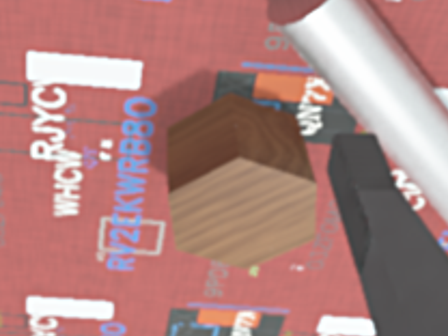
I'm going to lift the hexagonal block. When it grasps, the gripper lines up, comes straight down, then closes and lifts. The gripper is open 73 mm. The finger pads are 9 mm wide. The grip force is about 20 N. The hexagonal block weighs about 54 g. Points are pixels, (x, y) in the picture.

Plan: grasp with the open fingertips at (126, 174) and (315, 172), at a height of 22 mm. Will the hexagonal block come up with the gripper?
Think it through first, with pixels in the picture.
Way in: clear.
The fingers overlap it by 14 mm from their tips.
Width at the pads: 55 mm
Once gripped, the pads press on it head-on.
Weight: about 54 g
Center of mass: (238, 181), 9 mm horizontally from the middle of where it's gripped
The pads can hold that.
Answer: Yes
